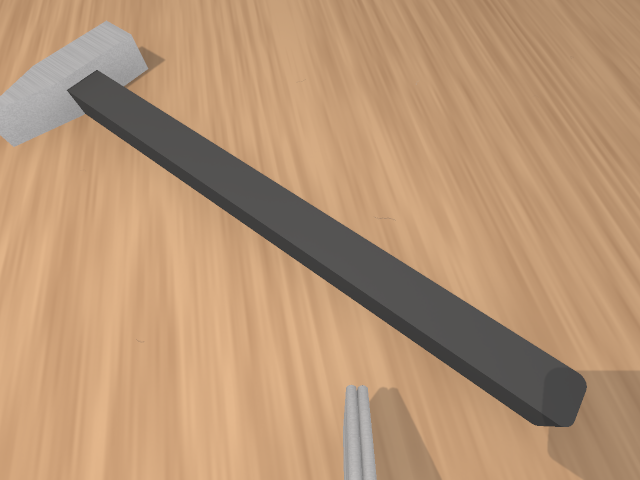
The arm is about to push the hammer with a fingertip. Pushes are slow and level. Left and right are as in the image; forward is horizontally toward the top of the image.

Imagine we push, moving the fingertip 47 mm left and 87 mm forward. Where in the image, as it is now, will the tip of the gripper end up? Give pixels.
(237, 185)

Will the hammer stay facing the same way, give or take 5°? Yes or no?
No

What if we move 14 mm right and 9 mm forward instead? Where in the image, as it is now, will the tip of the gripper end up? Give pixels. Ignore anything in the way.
(394, 378)
